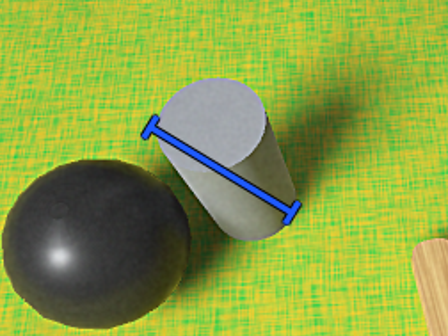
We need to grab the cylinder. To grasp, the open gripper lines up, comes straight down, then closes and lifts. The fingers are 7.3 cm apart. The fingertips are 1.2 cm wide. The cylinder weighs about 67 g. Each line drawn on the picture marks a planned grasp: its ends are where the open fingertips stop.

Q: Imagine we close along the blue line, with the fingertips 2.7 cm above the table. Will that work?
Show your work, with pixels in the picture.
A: Open fingertips: (150, 127) and (291, 212)
Way in: clear.
The fingers overlap it by 4.2 cm from their tips.
Width at the pads: 3.7 cm
Once gripped, the pads press on it head-on.
Weight: about 67 g
Center of mass: (235, 167), 0.2 cm horizontally from the middle of where it's gripped
The pads can hold that.
Answer: Yes
